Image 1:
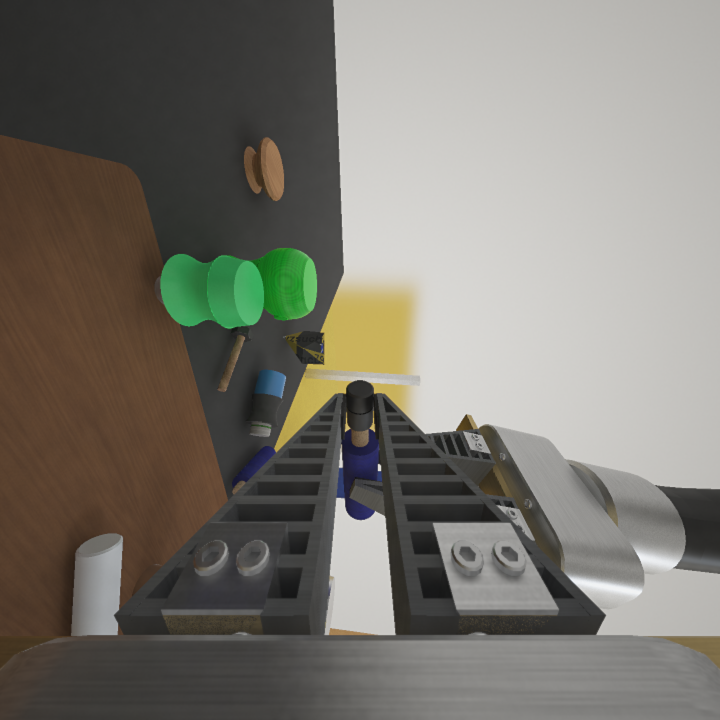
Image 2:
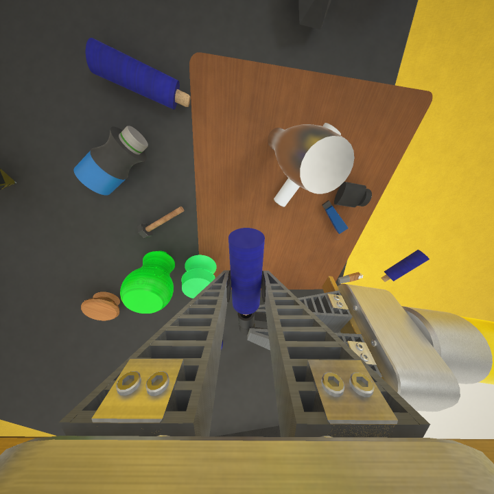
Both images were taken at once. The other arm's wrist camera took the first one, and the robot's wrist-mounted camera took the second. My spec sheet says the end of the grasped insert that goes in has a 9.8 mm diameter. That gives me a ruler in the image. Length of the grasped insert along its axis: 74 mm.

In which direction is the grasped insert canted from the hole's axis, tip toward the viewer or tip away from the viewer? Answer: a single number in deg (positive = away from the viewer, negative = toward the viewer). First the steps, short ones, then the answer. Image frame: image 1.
Tip at [359, 425]
50 mm back along its center line: [360, 482]
If it were straight, that would be at [359, 479]
The difference has a component of 3.5 px toward the viewer
At about 1.42 px/mm, that's 3.5 / 1.42 = 2.5 mm
Its back end leans asin(2.5 / 50) = 3° that way, so its tip points away from the viewer
Final answer: 3
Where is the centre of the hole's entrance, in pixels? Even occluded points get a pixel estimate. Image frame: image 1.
[359, 421]
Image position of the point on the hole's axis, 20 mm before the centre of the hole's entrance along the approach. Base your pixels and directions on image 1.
[359, 445]
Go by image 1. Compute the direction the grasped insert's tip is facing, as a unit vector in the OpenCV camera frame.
[-0.01, -0.85, -0.52]
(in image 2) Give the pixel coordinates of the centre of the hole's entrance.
[246, 313]
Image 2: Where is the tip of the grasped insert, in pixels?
[246, 310]
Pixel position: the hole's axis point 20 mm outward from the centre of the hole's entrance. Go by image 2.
[244, 298]
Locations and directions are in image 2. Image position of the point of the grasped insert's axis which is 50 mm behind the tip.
[246, 266]
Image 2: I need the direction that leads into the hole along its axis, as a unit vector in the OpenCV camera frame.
[0.04, 0.80, 0.60]
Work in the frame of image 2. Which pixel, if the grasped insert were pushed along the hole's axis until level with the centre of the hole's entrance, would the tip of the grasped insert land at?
[246, 313]
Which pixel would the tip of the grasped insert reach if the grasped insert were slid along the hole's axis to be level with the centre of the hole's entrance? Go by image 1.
[359, 421]
